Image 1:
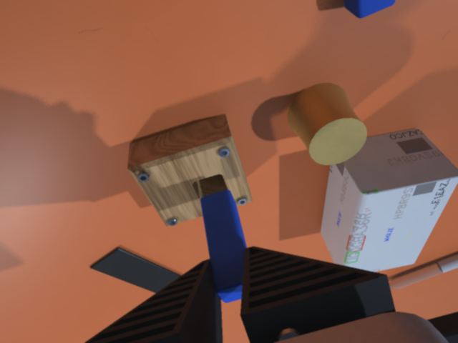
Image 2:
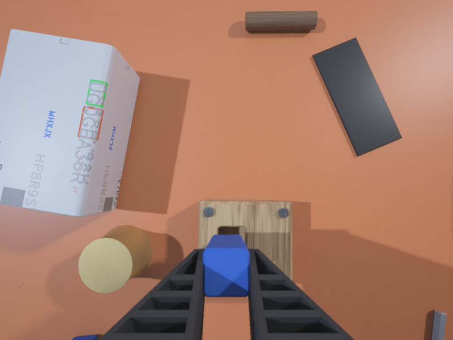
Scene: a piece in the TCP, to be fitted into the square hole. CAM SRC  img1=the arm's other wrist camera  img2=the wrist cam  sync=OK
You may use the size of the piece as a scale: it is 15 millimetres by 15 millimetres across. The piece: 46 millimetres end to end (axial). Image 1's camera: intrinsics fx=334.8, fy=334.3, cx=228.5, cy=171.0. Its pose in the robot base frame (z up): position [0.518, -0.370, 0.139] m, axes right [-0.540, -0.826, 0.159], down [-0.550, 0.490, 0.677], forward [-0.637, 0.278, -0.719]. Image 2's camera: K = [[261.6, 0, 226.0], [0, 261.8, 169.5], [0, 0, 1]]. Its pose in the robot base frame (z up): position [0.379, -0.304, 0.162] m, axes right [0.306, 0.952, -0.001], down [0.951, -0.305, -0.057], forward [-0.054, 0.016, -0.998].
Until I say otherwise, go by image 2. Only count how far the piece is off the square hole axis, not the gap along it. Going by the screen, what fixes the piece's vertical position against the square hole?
Bring it higher

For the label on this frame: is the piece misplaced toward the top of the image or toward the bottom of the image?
Bottom

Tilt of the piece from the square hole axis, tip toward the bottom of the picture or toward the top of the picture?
down

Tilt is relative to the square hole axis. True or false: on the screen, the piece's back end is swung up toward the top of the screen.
True
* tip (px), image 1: (218, 201)
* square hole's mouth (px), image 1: (211, 188)
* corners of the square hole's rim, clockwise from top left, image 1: (192, 183), (221, 174), (229, 193), (201, 201)
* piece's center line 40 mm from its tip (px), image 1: (234, 279)
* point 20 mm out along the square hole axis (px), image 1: (216, 218)
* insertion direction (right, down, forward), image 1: [-0.16, -0.68, 0.72]
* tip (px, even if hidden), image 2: (226, 250)
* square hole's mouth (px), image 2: (231, 241)
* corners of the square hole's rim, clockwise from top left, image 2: (217, 226), (246, 226), (246, 256), (217, 255)
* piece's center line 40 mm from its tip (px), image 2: (226, 268)
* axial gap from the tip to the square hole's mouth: 11.4 mm
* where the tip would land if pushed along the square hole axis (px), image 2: (226, 244)
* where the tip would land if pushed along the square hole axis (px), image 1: (215, 184)

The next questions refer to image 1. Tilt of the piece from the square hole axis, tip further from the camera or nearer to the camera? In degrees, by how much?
nearer, 5 deg
